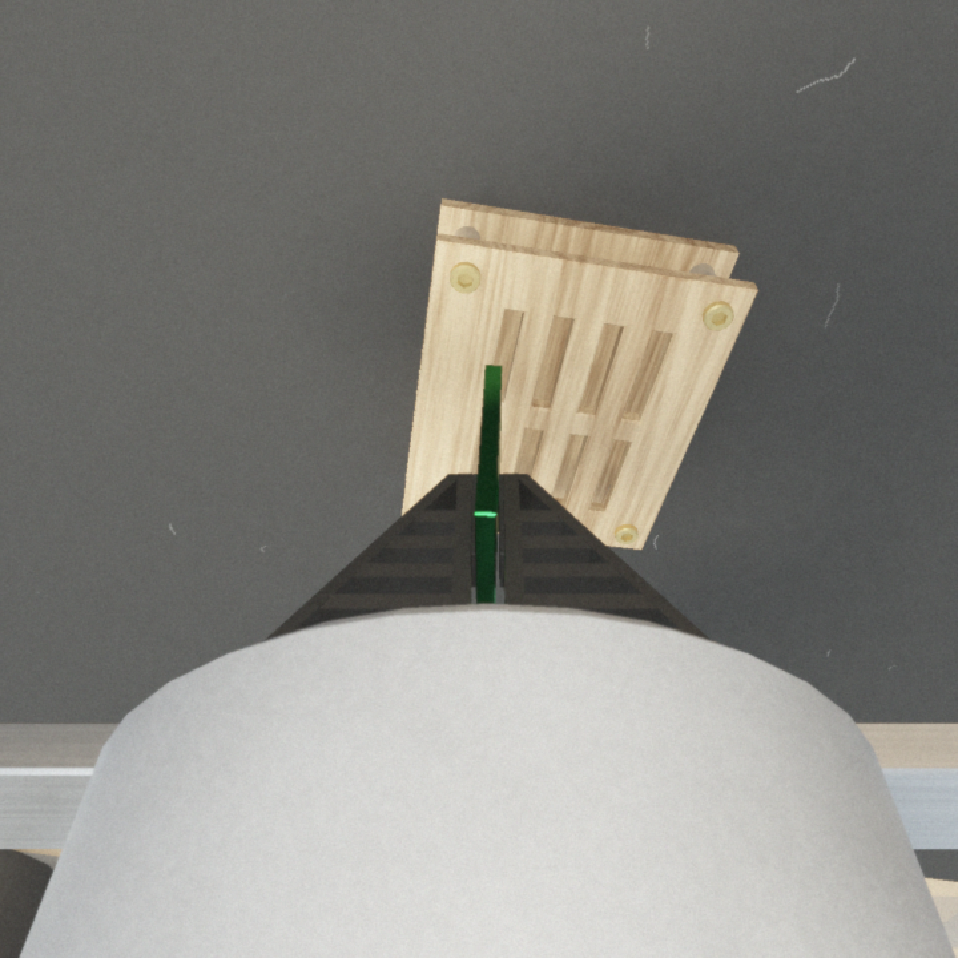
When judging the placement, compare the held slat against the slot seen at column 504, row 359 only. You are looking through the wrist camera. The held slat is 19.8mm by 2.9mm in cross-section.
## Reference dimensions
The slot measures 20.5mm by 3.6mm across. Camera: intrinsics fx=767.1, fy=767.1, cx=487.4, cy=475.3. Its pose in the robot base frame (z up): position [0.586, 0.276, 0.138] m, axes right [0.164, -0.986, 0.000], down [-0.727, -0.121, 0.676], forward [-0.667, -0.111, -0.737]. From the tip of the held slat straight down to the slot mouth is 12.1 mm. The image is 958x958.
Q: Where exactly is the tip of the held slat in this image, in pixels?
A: x=493, y=410
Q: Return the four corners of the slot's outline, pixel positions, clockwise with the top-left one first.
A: x=504, y=310, x=524, y=313, x=504, y=404, x=485, y=401
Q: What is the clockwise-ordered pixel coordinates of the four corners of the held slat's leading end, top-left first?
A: x=485, y=364, x=502, y=364, x=500, y=453, x=485, y=453
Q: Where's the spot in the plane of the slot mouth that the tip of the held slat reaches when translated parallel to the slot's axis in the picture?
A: x=493, y=371
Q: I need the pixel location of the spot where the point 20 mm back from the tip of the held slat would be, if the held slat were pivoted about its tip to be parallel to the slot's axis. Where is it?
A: x=494, y=488
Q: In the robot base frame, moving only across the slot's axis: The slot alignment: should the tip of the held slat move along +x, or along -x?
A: +x
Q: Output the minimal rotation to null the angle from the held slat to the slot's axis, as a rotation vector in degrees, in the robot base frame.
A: [2, 0, 0]
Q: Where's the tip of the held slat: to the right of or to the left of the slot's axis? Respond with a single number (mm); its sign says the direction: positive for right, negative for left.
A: -2.1
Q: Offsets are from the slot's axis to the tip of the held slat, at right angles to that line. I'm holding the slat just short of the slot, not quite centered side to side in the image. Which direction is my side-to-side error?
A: Leftward.
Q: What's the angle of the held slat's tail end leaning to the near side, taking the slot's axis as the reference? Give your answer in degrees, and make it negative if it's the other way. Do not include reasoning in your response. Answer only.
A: 0
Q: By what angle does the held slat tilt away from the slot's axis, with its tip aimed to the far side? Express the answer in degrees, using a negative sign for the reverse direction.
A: 0
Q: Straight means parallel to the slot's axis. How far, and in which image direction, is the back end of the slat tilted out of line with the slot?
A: 2° to the left
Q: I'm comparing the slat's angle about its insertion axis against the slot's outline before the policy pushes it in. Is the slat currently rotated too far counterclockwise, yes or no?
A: Yes.
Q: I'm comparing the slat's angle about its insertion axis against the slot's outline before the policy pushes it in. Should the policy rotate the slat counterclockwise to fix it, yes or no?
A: No.
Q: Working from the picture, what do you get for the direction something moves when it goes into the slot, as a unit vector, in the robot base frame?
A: [0.00, 0.00, -1.00]
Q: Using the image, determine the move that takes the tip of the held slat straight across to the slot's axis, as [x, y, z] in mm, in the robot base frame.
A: [3.0, -1.6, 0.0]
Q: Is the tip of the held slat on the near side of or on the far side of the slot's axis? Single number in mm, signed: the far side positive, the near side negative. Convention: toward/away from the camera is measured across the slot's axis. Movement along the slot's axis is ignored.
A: +2.7
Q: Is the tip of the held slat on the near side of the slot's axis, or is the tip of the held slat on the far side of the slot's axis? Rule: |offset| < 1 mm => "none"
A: far side
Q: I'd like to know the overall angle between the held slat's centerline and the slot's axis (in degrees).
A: 2
